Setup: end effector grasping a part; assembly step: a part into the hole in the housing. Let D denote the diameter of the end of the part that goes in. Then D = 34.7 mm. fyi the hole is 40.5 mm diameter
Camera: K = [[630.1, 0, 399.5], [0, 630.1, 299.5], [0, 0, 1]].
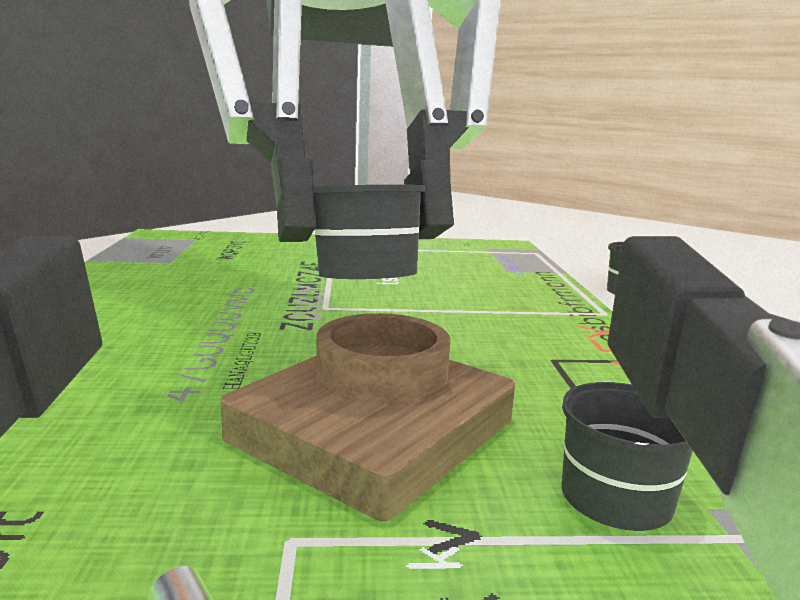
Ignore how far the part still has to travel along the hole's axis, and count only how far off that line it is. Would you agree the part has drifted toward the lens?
Yes

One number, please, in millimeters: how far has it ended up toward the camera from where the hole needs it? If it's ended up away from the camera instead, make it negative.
+7.8 mm

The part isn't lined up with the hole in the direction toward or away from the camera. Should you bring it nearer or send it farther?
Farther

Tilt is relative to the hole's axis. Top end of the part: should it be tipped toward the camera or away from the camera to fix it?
toward

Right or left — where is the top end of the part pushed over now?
It is pushed over to the left.

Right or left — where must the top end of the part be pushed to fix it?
It must be pushed to the right.

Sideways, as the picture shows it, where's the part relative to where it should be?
Too far left

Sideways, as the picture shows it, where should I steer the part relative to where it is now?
Further right

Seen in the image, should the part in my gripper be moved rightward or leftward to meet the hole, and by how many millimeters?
Rightward, 6.5 mm
